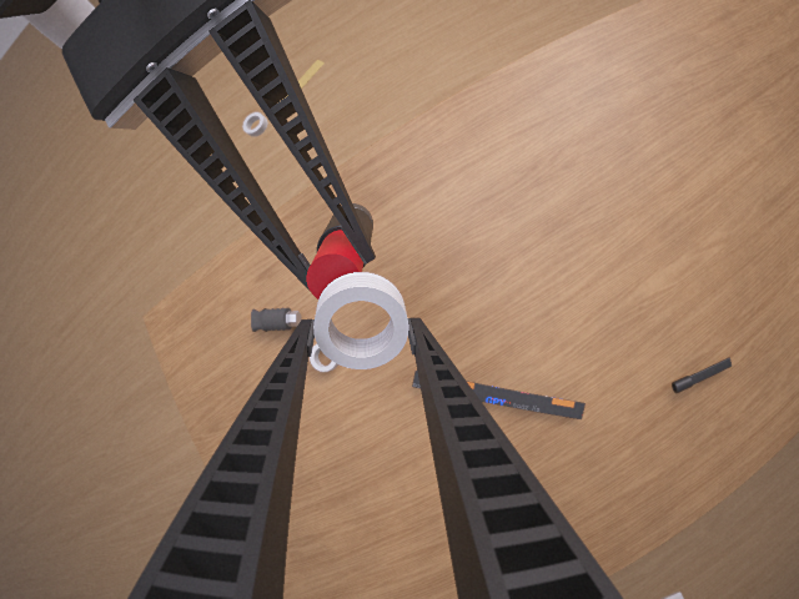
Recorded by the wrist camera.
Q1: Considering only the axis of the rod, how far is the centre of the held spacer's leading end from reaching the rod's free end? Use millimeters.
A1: 4.0 mm

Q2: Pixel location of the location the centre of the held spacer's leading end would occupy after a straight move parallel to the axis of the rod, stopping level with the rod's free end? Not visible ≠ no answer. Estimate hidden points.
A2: (361, 308)

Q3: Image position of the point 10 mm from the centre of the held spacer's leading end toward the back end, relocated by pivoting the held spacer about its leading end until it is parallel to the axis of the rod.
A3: (359, 325)

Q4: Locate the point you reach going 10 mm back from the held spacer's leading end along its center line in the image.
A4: (361, 326)

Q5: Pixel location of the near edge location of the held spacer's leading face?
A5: (370, 272)

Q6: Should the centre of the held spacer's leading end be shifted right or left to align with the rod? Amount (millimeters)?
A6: Left, 12.7 mm

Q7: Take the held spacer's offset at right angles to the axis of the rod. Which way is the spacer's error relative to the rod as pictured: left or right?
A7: Right

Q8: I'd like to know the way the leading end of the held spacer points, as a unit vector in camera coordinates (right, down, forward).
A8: [-0.08, -0.42, 0.90]

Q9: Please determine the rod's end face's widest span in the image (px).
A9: 54 px

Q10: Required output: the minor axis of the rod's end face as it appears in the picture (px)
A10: 50 px

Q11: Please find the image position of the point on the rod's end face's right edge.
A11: (360, 285)

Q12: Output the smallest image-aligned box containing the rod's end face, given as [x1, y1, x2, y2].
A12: [306, 253, 360, 304]

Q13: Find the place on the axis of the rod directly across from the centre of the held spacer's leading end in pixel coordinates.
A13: (332, 283)

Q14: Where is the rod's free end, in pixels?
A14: (333, 280)

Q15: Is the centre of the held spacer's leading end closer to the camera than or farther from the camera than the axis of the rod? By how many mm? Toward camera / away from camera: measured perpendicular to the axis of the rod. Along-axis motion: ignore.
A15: Farther, 9.1 mm

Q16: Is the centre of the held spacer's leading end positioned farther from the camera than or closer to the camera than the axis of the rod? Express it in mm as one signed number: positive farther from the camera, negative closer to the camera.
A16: 9.1
